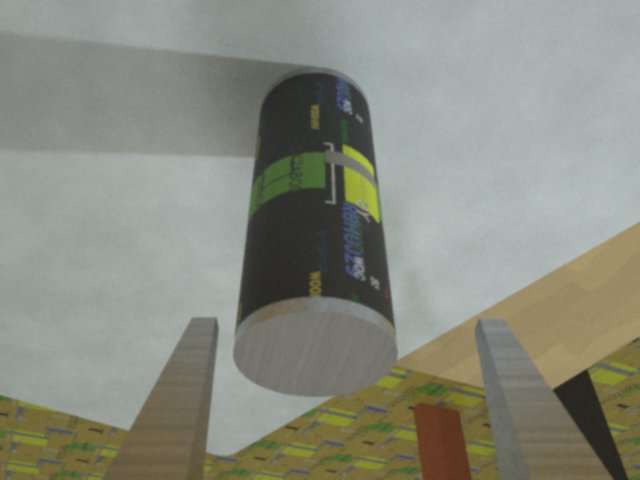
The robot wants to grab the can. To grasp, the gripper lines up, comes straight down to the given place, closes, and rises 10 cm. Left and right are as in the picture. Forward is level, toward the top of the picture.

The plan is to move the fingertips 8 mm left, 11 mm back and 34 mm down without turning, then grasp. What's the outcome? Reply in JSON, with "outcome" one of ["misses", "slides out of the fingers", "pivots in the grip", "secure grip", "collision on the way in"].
{"outcome": "slides out of the fingers"}
